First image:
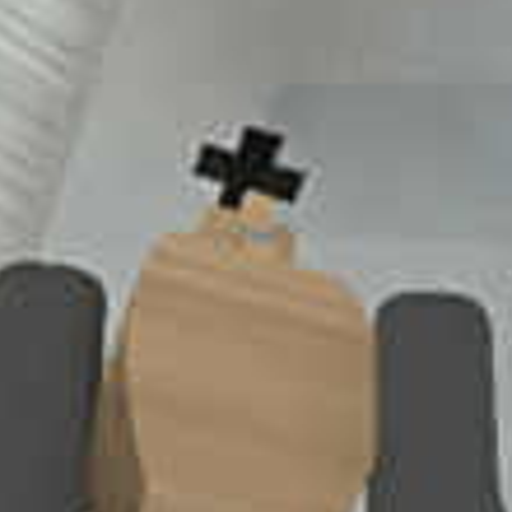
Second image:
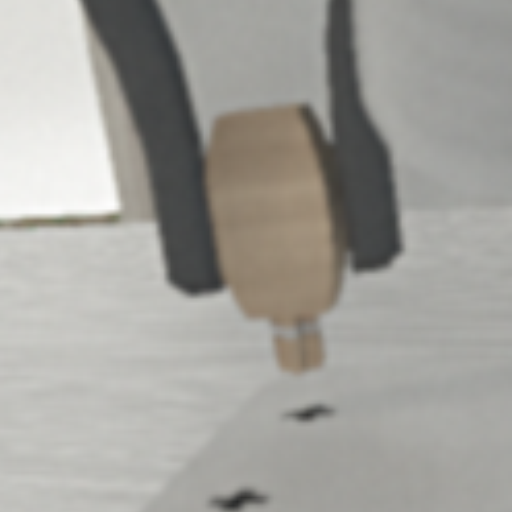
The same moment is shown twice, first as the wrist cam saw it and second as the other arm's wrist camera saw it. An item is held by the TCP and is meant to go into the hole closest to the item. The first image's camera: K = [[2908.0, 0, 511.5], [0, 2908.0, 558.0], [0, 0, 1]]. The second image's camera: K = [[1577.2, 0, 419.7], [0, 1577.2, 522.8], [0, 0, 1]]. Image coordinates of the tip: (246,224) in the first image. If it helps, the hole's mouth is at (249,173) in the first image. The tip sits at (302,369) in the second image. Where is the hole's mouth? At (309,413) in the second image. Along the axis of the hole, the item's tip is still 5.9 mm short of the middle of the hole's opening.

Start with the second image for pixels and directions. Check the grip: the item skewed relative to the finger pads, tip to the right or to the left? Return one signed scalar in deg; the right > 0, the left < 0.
0

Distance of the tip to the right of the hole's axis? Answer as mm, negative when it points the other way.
0

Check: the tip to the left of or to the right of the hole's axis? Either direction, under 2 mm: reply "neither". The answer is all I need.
neither

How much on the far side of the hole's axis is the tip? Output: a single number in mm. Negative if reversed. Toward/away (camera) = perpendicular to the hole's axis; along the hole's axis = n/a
0

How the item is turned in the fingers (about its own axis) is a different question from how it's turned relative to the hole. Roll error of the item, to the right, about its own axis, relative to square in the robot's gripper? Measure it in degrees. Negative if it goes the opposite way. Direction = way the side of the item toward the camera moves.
-14

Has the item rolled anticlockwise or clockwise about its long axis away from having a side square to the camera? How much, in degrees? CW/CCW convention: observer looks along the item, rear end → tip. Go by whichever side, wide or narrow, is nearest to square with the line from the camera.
Can't tell exactly from this view: somewhere between 32° clockwise and 8° anticlockwise. A closer look or another angle would help.
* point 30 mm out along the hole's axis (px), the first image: (229,463)
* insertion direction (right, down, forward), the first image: [-0.03, -0.65, 0.76]
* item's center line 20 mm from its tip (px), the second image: (278,214)
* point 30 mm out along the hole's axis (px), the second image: (272,180)
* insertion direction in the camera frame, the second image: [0.13, 0.93, 0.34]
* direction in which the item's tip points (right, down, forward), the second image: [0.13, 0.93, 0.34]
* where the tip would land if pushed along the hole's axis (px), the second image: (309,413)
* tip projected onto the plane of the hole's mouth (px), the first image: (249,173)
